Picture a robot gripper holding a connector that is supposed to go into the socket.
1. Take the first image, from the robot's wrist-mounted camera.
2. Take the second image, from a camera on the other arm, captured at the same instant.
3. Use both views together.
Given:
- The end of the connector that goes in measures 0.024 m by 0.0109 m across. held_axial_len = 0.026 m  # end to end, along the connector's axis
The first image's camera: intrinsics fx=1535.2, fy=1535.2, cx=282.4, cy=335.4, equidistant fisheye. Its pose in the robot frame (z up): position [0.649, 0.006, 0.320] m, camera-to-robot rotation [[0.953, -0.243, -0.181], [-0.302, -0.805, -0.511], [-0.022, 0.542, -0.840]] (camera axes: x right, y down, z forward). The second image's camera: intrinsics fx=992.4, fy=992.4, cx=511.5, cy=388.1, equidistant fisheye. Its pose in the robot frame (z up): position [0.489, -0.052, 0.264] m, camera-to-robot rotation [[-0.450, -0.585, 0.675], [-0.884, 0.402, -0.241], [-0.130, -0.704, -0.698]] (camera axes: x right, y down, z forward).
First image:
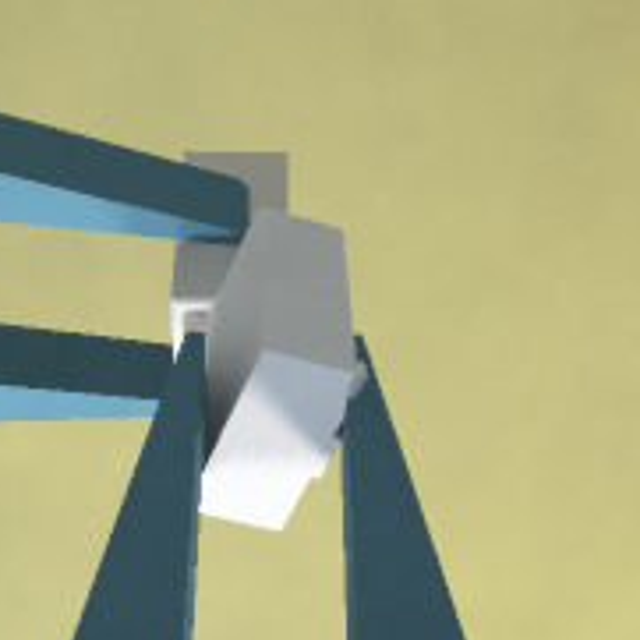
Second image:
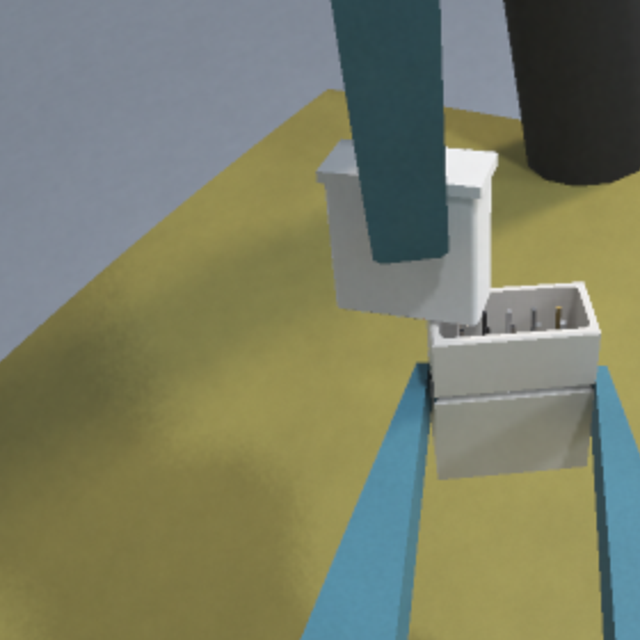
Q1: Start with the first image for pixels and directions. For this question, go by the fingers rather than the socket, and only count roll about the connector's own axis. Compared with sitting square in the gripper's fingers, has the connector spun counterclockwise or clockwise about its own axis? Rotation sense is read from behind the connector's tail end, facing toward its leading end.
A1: clockwise
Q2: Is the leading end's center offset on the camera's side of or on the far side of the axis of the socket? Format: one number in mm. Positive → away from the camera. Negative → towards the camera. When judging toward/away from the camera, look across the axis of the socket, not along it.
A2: -16
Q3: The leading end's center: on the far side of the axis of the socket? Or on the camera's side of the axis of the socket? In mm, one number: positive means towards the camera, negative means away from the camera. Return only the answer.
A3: 16
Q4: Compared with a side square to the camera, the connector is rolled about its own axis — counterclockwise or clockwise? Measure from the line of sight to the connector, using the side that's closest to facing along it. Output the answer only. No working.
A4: clockwise
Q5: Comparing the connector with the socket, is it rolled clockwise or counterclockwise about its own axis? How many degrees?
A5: clockwise, 20°
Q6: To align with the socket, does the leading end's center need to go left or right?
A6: left
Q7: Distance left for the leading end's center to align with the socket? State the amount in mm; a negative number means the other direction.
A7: 4
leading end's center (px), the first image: [266, 291]
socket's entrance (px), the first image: [229, 382]
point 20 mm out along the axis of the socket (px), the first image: [224, 500]
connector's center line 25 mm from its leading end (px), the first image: [272, 441]
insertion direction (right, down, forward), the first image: [0.00, -0.67, 0.75]
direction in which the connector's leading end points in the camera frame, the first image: [-0.03, -0.67, 0.75]
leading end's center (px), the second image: [414, 299]
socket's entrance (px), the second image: [511, 311]
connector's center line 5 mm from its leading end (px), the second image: [412, 274]
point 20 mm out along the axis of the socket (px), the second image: [514, 207]
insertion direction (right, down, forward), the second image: [-0.02, 0.74, 0.67]
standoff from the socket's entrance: 0 mm
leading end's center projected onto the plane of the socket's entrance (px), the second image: [414, 301]
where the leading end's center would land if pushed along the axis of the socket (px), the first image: [266, 289]
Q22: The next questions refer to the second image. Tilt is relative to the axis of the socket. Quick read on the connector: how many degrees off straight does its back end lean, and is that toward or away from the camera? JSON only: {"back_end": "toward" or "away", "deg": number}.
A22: {"back_end": "away", "deg": 2}
